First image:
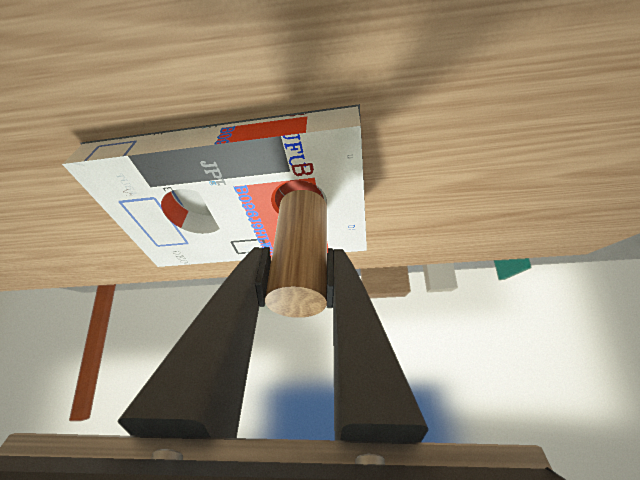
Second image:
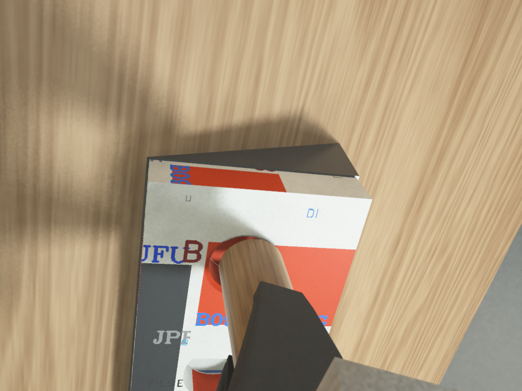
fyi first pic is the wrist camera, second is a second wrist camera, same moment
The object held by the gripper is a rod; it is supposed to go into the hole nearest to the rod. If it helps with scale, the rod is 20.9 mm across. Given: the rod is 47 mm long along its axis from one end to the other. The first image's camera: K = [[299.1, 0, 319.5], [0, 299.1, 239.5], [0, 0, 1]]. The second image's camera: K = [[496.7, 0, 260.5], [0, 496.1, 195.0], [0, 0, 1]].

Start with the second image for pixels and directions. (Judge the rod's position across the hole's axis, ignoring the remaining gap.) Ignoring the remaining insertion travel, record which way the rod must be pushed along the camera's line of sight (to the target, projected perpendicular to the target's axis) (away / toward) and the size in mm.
Away, 0.8 mm
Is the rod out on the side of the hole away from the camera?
No
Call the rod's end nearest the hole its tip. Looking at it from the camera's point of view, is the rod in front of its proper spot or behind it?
front
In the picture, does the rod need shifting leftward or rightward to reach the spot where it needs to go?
It needs shifting leftward.
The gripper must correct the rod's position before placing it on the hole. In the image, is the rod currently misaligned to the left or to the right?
To the right
